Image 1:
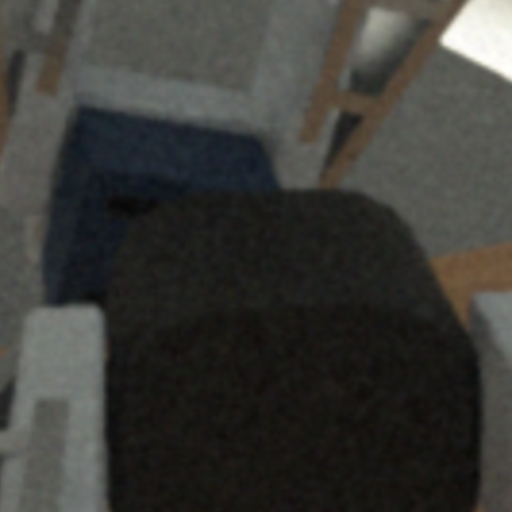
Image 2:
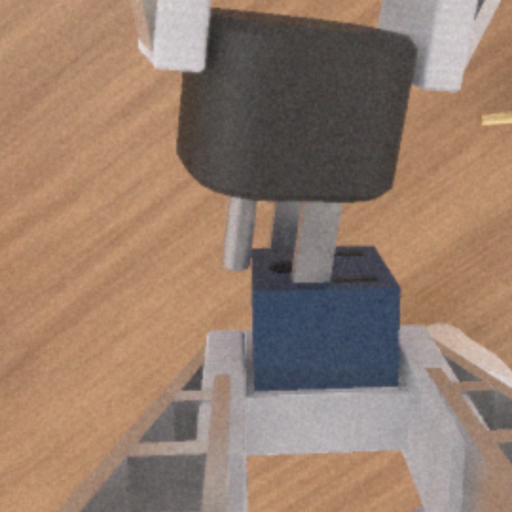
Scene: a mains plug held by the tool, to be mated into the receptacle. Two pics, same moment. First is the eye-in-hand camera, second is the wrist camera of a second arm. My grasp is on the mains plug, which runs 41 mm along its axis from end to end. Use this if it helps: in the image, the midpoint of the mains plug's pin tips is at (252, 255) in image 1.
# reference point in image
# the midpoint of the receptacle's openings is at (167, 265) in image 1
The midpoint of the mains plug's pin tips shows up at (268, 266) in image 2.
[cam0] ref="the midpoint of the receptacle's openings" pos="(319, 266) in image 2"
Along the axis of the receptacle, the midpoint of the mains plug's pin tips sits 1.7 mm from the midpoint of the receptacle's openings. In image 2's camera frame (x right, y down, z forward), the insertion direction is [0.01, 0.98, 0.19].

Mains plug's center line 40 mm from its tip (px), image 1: (295, 447)
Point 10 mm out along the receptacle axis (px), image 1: (180, 312)
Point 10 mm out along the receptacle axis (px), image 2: (319, 211)
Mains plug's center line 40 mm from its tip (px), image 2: (300, 27)
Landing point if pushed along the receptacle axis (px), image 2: (268, 275)
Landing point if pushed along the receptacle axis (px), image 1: (249, 248)
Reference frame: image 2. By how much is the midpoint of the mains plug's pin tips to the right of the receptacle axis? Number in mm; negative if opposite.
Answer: -8.7
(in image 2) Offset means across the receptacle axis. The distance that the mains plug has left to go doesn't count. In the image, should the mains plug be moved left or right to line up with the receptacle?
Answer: Right
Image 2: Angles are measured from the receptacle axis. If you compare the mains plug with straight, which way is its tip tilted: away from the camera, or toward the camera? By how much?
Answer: Away from the camera, 4 degrees
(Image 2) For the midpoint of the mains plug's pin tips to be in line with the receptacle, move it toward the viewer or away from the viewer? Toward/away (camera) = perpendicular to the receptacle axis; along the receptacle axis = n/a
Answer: Away
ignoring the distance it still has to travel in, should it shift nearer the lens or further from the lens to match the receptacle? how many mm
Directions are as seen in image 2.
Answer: further from the lens, 4.5 mm
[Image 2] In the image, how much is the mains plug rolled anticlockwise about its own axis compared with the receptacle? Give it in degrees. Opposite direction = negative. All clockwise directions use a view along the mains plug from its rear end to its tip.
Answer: 15
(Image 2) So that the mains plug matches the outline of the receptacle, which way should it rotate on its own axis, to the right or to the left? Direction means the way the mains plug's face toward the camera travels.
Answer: Left
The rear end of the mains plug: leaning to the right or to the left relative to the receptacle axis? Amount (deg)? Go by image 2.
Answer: Right, 8°
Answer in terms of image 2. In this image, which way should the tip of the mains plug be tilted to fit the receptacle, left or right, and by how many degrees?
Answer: Right, 8 degrees
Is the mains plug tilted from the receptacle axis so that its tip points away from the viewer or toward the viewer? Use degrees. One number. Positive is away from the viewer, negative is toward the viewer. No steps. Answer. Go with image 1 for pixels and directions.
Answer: 8
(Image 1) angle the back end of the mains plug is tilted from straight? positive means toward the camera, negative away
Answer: +8°
